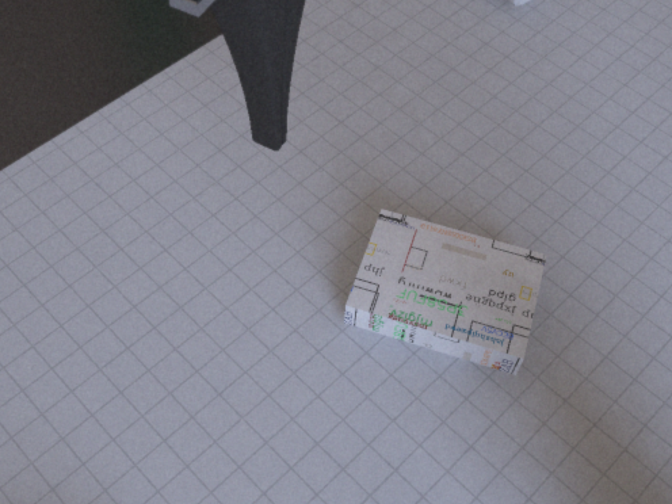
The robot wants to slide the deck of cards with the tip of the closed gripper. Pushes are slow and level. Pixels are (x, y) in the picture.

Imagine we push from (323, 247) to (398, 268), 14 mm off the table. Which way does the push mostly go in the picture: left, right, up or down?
right

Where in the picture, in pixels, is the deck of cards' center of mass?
(445, 288)

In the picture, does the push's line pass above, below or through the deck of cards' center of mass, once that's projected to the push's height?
Through it

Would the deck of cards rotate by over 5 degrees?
No
